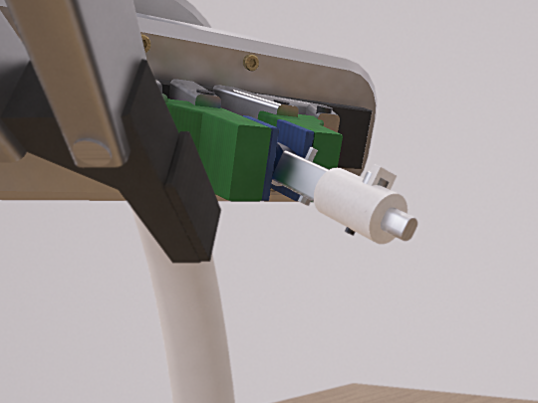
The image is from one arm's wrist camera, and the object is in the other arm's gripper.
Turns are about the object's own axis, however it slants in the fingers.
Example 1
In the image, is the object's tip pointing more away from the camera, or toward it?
Toward

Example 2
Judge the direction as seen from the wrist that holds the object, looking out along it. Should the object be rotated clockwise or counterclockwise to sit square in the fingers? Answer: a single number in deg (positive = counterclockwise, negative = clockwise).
-20

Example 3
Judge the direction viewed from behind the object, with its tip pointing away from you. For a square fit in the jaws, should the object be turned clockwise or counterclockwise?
Clockwise

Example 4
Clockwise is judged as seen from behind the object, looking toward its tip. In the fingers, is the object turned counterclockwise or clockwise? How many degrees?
Counterclockwise, 20°
